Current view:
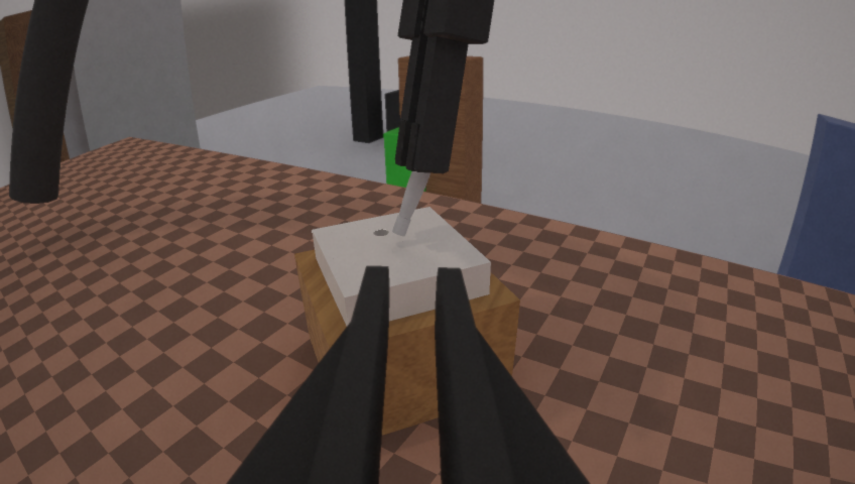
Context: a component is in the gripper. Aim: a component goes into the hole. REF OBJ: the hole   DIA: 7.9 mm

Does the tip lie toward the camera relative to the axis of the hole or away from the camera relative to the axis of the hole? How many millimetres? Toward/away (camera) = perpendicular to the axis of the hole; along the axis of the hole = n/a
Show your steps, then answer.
Tip at (398, 233), hole at (381, 232)
Gap along the axis ≈ 5.7 mm
Pushed straight in, it lands at (399, 244)
Its miss has a component of 12.6 px toward the camera
Scale that way ≈ 0.89 px/mm
Offset = 12.6 / 0.89 = 14.2 mm
Final answer: 14.2 mm toward

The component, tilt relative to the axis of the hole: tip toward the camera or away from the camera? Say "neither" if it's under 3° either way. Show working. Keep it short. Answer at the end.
If it were straight, the component would be seen about 64° from end-on
It's seen about 80° from end-on
Its tail end leans 80 - 64 = 16° away from the camera, so its tip points toward the camera
Final answer: toward

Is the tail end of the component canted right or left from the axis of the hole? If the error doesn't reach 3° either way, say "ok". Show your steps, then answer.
Tip at (398, 233)
20 mm back along its center line: (412, 195)
If it were straight, that would be at (396, 196)
The difference has a component of 16.6 px right
At about 2.08 px/mm, that's 16.6 / 2.08 = 8.0 mm
Its tail end leans asin(8.0 / 20) = 24° that way, so its tip points left
Final answer: right
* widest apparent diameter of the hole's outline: 15 px
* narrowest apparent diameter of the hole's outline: 7 px
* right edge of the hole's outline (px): (388, 232)
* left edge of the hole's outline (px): (373, 233)
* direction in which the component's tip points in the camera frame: [-0.35, 0.92, 0.16]
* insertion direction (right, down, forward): [0.02, 0.89, 0.46]
